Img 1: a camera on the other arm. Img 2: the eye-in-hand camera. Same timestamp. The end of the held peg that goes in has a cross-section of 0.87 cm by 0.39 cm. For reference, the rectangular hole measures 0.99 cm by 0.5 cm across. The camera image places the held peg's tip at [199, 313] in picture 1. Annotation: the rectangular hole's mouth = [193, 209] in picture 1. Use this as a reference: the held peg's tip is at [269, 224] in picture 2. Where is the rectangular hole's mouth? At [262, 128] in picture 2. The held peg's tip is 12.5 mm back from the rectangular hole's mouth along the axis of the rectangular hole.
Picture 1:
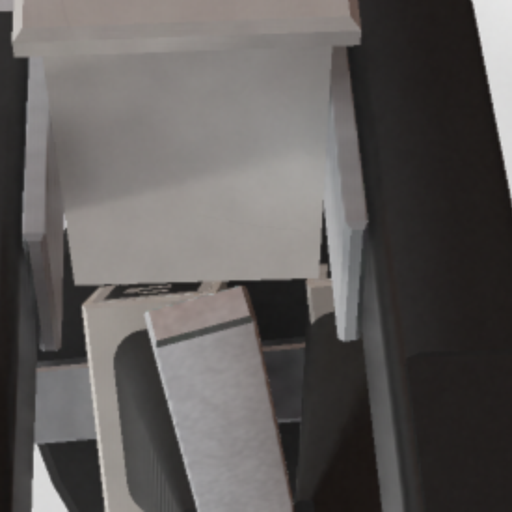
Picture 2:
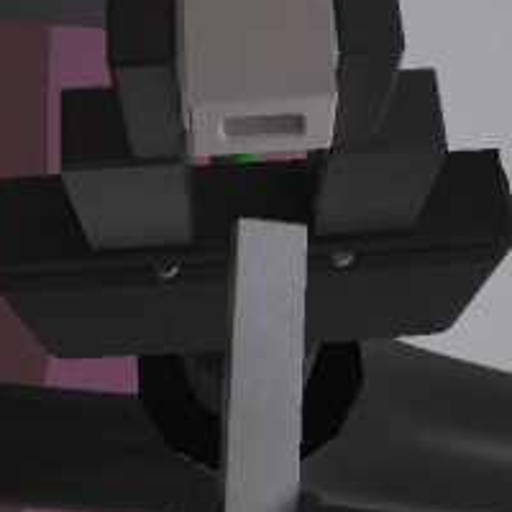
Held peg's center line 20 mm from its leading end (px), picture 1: [231, 447]
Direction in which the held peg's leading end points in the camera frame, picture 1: [-0.18, -0.71, -0.68]
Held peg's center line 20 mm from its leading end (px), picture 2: [262, 387]
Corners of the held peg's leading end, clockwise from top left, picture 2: [240, 217], [303, 224], [297, 231], [235, 224]
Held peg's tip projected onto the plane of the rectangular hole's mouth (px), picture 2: [262, 136]
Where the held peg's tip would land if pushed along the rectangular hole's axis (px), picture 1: [195, 231]

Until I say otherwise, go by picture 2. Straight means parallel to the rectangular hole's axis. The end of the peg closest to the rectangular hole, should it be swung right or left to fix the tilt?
It should be swung left.

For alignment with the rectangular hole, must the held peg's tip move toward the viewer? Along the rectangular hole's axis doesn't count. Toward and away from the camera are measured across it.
Yes

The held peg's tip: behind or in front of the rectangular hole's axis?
Behind

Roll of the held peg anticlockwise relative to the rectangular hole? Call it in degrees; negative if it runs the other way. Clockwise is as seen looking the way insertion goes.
-12

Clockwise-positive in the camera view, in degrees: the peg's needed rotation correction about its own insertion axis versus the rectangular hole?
-12°

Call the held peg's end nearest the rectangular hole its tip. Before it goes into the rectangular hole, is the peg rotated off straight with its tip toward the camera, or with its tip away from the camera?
It's rotated with its tip toward the camera.

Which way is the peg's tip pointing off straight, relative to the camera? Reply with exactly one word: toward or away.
toward

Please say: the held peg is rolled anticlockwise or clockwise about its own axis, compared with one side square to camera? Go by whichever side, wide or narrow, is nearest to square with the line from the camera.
Clockwise
